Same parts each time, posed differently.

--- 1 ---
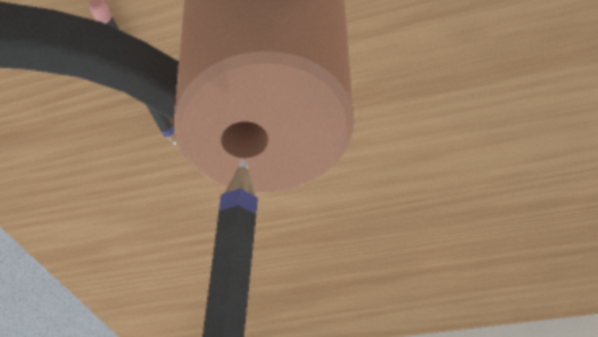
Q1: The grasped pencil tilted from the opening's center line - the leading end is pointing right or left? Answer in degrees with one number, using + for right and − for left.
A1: 4
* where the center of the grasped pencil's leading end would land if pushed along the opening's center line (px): (244, 121)

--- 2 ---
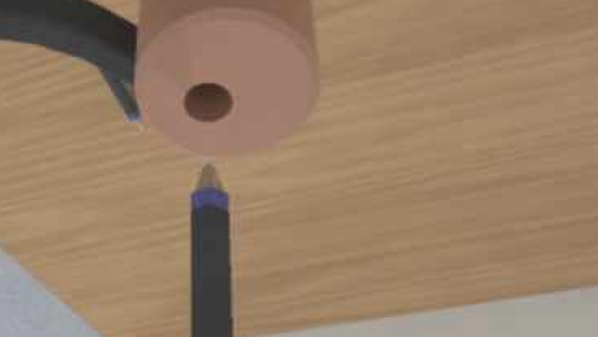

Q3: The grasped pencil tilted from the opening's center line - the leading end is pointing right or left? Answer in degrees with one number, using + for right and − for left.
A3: 0
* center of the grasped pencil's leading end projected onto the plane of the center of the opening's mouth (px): (208, 120)

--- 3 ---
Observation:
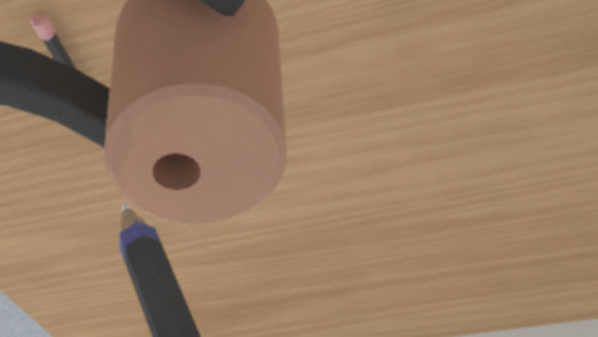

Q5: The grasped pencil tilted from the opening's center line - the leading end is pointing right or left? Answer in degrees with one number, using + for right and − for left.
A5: -15
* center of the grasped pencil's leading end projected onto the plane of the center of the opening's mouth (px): (125, 186)

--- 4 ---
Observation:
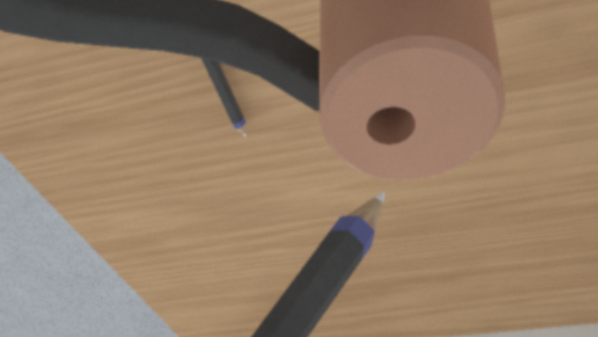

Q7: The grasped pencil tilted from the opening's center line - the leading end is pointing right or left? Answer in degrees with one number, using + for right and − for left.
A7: 26
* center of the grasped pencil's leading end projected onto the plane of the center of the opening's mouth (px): (379, 125)

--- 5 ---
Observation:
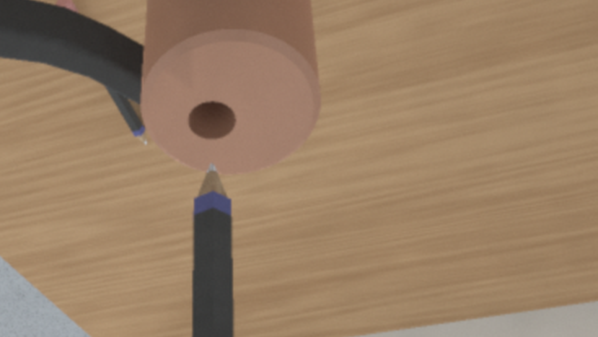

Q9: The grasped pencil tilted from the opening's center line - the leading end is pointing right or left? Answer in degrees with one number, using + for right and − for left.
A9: 0
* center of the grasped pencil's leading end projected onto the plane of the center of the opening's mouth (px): (211, 120)

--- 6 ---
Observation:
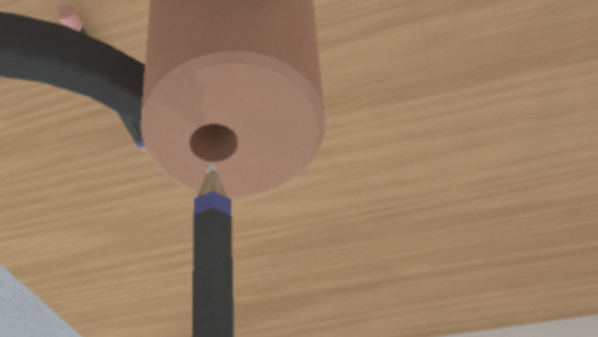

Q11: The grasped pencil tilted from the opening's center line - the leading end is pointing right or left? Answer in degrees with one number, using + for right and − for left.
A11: 0
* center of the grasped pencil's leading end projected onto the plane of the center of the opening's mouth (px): (212, 143)
